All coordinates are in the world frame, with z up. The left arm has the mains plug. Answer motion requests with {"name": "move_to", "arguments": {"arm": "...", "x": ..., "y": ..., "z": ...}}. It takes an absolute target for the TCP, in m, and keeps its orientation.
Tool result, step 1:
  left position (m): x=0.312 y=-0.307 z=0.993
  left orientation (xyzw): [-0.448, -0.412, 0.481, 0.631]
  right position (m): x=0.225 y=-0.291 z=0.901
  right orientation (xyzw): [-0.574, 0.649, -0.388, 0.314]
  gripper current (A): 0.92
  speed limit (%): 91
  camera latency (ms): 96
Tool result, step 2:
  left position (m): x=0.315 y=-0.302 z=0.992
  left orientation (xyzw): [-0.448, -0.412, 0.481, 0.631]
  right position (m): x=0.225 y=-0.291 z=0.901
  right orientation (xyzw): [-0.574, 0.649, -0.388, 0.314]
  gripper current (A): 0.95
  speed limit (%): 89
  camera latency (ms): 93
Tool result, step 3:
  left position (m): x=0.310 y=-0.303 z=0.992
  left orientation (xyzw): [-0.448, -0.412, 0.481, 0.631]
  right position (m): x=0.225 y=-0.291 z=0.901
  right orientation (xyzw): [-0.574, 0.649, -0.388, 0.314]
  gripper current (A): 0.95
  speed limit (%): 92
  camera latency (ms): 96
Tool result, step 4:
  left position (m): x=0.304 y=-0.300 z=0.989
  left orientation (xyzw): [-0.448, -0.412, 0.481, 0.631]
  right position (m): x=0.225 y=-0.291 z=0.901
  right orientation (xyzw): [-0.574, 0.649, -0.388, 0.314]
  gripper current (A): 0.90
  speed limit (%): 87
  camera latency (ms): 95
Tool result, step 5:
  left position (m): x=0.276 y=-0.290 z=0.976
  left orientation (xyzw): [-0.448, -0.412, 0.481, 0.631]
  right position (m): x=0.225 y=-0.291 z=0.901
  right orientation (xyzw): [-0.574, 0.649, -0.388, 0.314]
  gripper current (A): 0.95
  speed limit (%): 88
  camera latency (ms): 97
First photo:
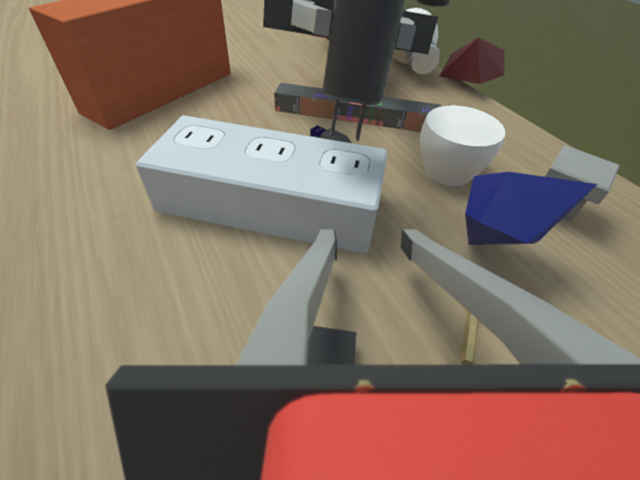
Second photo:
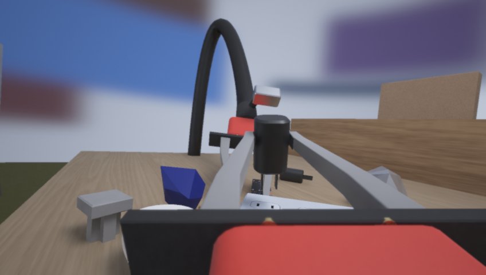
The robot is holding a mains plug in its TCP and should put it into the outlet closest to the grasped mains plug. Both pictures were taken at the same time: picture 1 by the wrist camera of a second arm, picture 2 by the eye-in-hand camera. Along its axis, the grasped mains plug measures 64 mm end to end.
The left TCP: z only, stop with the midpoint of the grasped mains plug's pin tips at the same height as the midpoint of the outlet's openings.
{"name": "move_to", "arguments": {"arm": "left", "x": 0.276, "y": -0.290, "z": 0.960}}

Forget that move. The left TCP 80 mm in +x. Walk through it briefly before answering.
Now at x=0.276 y=-0.290 z=0.976
Move by x=0.080 y=0.000 z=0.000
x: 0.276 + 0.080 = 0.356
y: -0.290 + 0.000 = -0.290
z: 0.976 + 0.000 = 0.976
Answer: {"name": "move_to", "arguments": {"arm": "left", "x": 0.356, "y": -0.290, "z": 0.976}}

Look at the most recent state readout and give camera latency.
97 ms
